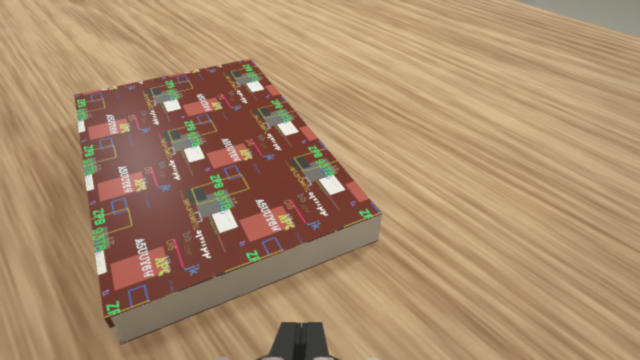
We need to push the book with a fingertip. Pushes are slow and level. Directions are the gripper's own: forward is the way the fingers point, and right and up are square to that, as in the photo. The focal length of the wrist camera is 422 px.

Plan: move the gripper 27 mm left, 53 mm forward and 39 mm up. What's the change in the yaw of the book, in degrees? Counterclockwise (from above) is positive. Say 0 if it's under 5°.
0

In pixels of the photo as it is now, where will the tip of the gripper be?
[251, 222]
